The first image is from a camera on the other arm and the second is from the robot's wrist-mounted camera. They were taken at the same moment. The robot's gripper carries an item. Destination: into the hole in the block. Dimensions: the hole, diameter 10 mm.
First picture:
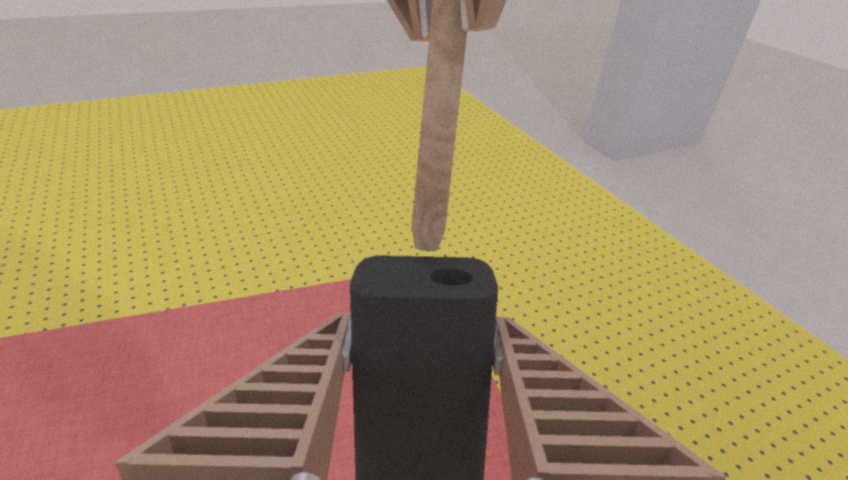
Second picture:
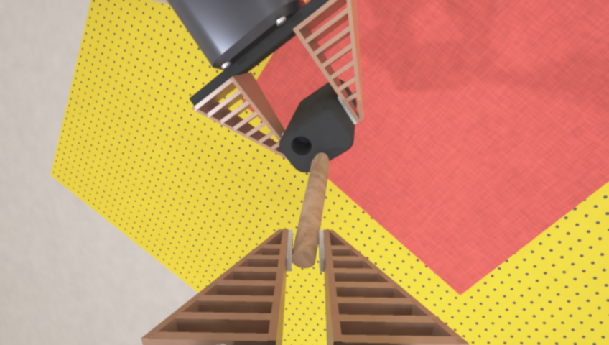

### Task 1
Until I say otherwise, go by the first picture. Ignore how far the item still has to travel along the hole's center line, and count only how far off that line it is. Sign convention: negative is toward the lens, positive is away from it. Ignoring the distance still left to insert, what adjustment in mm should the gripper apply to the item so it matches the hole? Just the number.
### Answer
-9.1
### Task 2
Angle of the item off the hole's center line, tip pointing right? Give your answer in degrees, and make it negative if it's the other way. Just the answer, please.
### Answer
-4.2
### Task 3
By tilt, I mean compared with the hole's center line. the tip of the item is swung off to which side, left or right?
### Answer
left
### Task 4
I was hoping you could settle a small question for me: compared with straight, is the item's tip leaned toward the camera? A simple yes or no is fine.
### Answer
Yes
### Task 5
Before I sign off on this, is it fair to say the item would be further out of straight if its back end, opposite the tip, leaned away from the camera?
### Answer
Yes
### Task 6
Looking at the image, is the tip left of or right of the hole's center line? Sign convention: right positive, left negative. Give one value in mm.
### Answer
-6.3
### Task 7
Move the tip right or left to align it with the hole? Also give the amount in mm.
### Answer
6.3 mm right
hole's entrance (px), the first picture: [451, 276]
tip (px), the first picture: [426, 248]
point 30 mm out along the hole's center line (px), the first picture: [456, 147]
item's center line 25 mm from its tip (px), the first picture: [436, 146]
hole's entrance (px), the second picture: [301, 145]
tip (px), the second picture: [321, 157]
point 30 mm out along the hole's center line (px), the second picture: [290, 176]
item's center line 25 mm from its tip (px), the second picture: [315, 191]
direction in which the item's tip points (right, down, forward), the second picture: [0.14, -0.59, 0.80]
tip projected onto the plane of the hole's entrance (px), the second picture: [322, 154]
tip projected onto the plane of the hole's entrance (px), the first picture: [425, 261]
